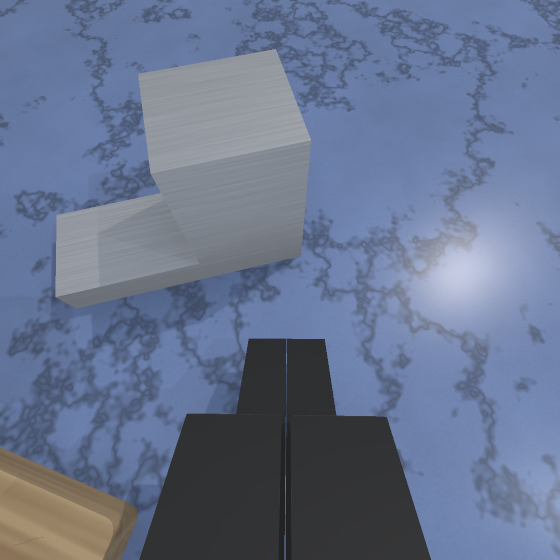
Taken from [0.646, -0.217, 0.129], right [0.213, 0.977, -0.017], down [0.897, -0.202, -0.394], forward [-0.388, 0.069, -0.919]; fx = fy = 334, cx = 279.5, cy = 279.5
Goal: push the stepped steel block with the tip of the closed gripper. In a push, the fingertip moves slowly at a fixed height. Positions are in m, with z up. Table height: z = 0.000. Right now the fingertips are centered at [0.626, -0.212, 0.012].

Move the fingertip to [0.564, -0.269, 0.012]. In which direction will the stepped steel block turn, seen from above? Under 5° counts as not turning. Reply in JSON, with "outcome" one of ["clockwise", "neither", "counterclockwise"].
{"outcome": "clockwise"}

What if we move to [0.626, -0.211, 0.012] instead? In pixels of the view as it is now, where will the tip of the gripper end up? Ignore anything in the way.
[290, 357]

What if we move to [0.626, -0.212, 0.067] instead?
[286, 308]

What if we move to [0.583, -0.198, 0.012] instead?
[297, 244]

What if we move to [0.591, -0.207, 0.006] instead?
[282, 273]

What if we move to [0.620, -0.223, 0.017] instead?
[251, 346]
